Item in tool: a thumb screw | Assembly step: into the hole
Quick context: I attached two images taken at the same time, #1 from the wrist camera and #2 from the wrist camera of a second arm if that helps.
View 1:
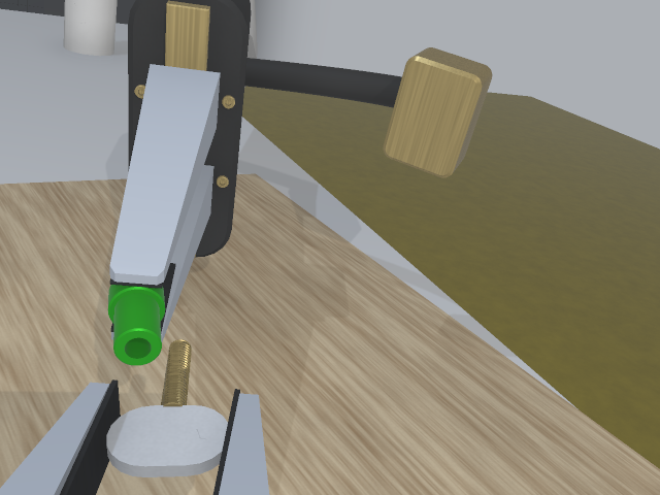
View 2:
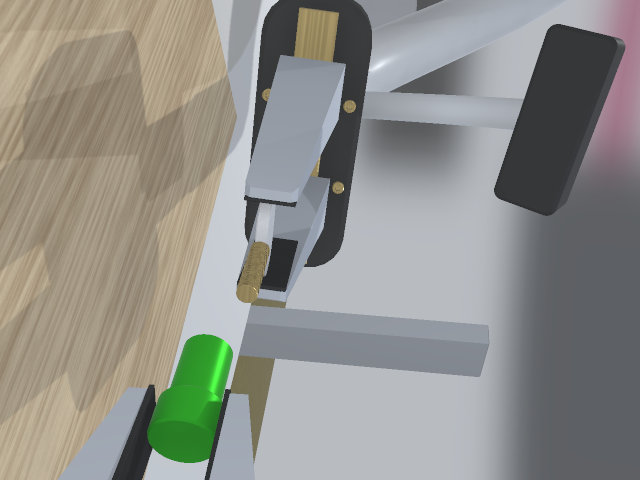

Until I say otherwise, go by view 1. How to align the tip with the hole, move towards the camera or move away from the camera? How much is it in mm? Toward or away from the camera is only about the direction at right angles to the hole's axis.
6 mm away
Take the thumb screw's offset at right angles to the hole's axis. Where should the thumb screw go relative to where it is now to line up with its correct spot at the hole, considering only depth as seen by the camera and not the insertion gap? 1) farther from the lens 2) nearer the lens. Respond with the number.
1
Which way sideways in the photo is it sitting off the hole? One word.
right
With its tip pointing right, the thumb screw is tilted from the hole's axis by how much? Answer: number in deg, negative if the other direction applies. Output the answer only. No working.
8
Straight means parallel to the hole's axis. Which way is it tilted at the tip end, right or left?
right
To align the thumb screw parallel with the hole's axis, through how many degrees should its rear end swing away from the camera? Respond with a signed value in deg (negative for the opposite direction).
1
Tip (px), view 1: [180, 348]
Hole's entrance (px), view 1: [137, 348]
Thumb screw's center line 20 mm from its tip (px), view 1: [173, 410]
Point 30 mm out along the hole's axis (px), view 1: [140, 441]
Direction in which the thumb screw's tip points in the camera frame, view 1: [-0.12, -0.49, 0.86]
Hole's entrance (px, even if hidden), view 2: [208, 350]
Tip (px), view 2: [246, 294]
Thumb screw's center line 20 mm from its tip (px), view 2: [259, 250]
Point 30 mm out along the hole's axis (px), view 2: [233, 265]
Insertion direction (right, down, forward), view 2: [-0.07, 0.60, -0.79]
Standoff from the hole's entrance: 10 mm
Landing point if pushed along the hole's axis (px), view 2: [239, 324]
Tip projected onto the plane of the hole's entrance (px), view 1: [177, 322]
